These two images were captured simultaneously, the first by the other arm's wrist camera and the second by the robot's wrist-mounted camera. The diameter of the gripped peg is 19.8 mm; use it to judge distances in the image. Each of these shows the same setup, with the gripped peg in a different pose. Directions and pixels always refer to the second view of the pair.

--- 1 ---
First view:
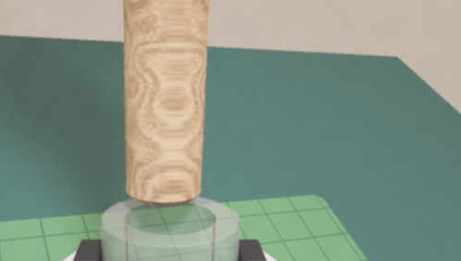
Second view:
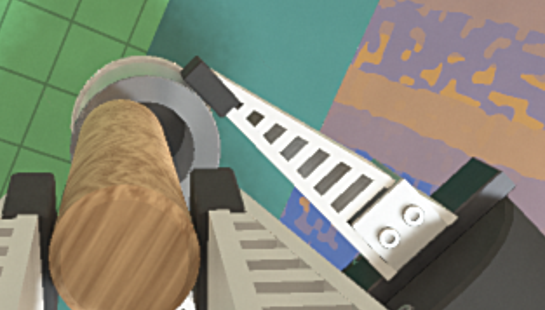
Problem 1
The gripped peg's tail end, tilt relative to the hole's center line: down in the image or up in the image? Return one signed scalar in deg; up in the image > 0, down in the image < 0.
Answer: +0.9
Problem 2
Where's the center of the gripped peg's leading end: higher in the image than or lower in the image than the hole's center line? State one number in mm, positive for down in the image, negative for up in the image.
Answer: -3.1
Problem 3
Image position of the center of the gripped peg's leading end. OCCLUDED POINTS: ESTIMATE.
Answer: [121, 140]

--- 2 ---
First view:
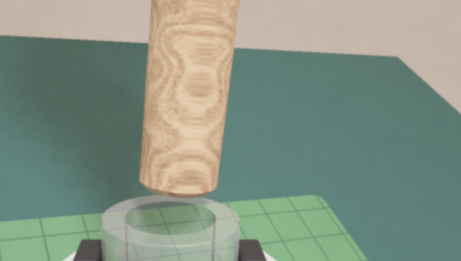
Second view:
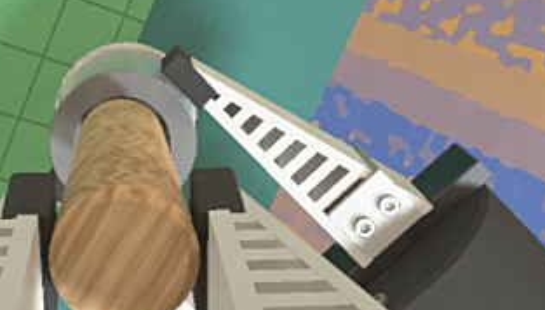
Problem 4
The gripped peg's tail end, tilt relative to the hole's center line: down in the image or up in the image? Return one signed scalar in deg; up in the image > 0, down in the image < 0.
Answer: +4.8
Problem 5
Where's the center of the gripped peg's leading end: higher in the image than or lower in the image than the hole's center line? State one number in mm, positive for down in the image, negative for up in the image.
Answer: -2.6
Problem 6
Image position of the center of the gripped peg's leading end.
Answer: [121, 140]

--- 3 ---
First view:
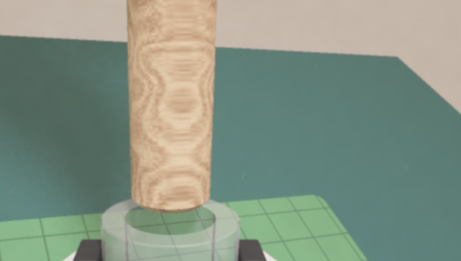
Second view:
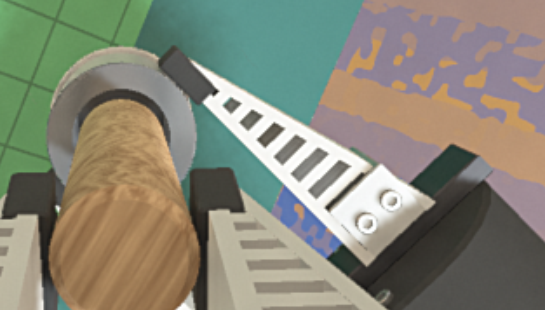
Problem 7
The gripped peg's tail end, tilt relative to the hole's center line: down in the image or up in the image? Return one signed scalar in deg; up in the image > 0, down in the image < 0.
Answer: 0.0
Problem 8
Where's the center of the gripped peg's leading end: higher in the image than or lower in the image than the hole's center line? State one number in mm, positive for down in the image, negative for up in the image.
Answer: 0.0
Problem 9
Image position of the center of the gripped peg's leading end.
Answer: [121, 140]

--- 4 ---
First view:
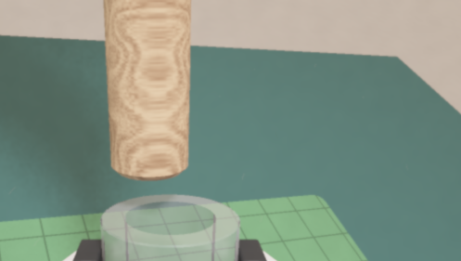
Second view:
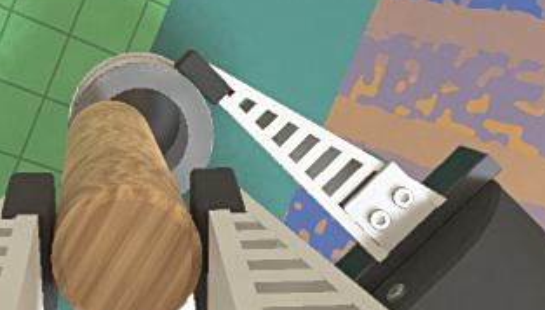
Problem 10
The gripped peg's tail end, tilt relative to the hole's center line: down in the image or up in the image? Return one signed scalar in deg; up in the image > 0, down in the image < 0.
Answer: -2.0
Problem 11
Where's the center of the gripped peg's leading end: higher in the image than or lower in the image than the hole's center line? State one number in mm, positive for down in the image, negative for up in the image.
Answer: +0.1
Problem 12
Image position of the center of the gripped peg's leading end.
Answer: [109, 141]

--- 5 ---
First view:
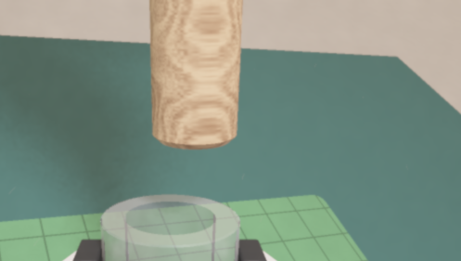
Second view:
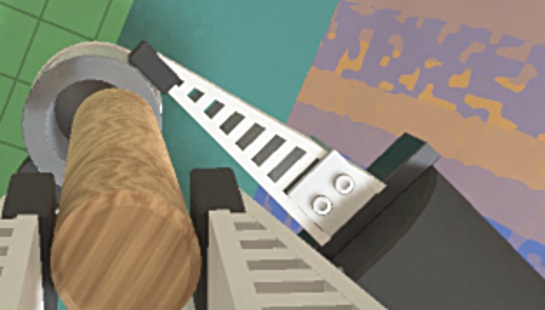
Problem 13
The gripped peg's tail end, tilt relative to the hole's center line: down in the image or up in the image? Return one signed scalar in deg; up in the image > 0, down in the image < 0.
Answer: -2.2
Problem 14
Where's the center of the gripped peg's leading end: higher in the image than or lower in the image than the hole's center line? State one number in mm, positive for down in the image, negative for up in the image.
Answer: -2.0
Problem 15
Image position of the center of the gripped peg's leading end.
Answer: [114, 129]

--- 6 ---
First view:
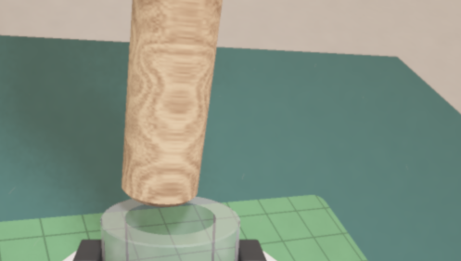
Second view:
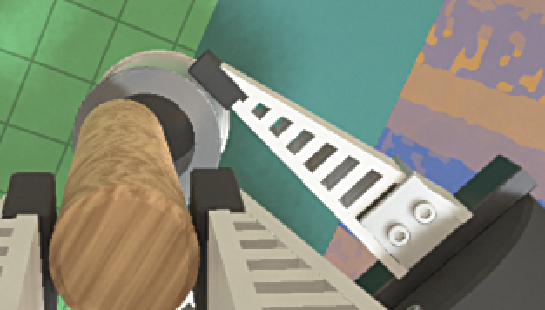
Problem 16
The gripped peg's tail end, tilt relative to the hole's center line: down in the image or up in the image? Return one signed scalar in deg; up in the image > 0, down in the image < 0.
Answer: +0.3
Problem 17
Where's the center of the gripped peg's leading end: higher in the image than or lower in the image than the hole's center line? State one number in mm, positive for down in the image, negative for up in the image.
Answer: -1.0
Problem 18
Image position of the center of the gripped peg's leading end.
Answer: [121, 140]
